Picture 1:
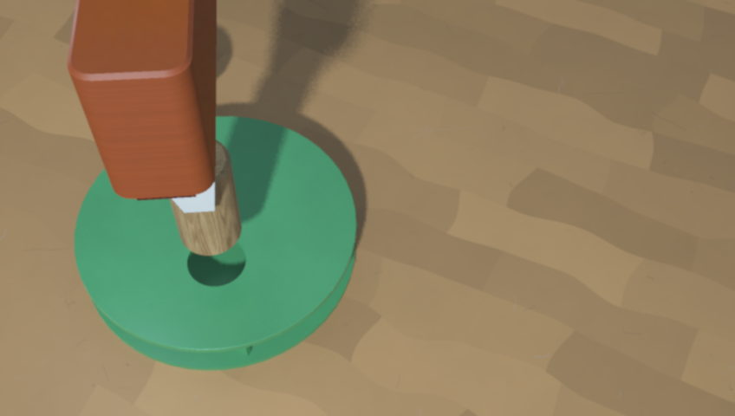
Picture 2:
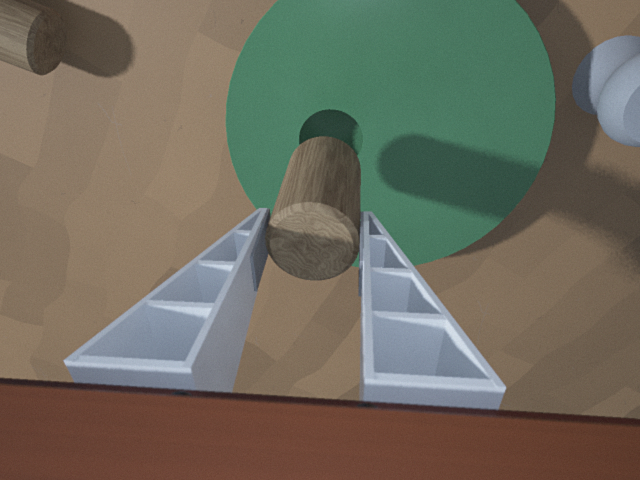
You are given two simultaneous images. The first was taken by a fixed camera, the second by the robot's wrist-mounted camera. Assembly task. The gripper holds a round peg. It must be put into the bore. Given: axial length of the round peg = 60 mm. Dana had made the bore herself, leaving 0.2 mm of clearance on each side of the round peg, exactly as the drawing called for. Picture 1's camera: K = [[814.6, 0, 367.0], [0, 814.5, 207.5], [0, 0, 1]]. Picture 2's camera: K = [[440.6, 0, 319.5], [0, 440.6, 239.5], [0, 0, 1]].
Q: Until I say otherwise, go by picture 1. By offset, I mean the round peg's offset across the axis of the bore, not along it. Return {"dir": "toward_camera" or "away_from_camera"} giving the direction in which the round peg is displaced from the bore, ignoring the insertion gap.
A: {"dir": "toward_camera"}
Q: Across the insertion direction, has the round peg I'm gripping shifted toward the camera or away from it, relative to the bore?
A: It has shifted toward the camera.
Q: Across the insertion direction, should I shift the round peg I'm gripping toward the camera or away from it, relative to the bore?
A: I should shift it away from the camera.
